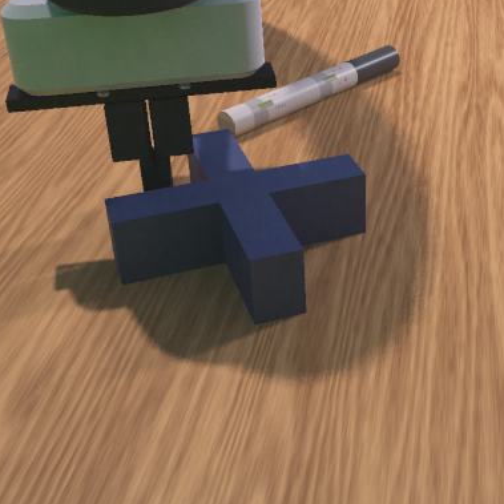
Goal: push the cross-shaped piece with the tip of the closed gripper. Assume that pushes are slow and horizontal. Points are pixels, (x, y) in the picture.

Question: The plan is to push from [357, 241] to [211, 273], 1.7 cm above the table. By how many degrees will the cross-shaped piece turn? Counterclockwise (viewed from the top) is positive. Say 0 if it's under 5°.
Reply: -33
